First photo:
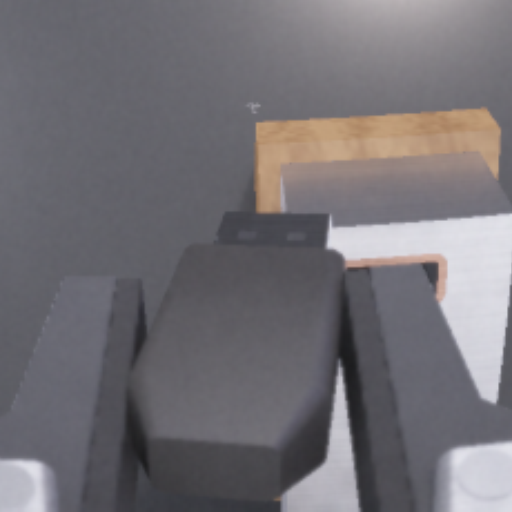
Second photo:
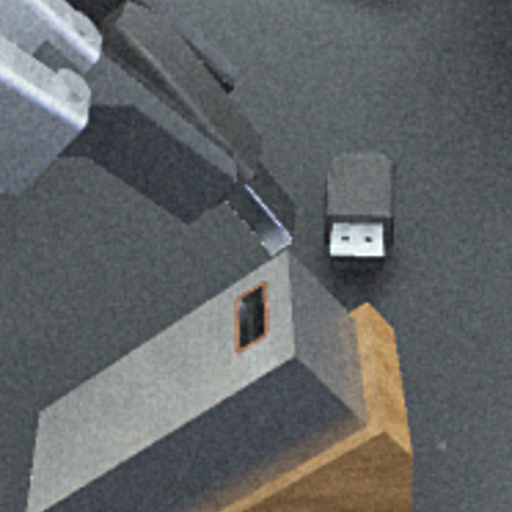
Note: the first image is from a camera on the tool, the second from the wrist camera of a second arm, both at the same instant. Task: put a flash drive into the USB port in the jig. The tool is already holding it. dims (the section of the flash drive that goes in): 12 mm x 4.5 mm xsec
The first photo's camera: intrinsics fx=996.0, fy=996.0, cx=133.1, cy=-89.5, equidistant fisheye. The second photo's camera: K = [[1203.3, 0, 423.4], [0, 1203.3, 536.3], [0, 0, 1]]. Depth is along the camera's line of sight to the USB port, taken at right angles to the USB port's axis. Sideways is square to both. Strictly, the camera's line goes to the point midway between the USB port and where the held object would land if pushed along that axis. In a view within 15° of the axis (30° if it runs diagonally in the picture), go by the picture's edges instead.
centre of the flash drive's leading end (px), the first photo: (278, 229)
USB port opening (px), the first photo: (385, 283)
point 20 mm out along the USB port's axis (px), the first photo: (412, 381)
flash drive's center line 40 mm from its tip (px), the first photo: (215, 464)
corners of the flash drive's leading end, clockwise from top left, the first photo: (224, 210), (332, 212), (331, 248), (225, 244)
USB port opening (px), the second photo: (251, 317)
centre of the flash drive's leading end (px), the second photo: (285, 230)
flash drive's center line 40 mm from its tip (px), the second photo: (112, 25)
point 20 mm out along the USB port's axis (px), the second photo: (165, 234)
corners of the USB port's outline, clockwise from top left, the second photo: (238, 300), (262, 284), (265, 334), (239, 350)
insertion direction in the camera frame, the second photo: [0.55, 0.50, 0.67]
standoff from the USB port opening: 2.3 mm
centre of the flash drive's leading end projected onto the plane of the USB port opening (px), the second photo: (293, 240)
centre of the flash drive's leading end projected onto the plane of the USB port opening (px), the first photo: (277, 220)

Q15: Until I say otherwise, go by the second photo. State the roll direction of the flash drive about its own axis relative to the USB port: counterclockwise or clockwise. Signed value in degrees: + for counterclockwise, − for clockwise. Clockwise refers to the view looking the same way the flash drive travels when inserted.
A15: 0

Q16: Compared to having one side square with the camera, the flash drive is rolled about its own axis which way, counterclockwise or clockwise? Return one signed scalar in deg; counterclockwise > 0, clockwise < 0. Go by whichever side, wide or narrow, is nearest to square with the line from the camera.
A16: -21

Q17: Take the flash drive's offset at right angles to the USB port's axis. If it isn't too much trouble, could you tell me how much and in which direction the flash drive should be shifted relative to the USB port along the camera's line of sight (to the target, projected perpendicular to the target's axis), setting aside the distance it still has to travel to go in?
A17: 7.8 mm toward the camera

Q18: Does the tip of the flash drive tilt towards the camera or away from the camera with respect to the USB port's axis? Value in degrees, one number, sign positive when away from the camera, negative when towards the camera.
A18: -9

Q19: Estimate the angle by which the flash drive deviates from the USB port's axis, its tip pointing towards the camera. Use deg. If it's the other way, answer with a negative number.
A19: 9

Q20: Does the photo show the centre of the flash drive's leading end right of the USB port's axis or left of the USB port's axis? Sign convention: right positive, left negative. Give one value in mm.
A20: 13.8

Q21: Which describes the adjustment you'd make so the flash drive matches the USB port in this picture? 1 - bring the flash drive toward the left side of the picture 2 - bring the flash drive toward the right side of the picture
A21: 1
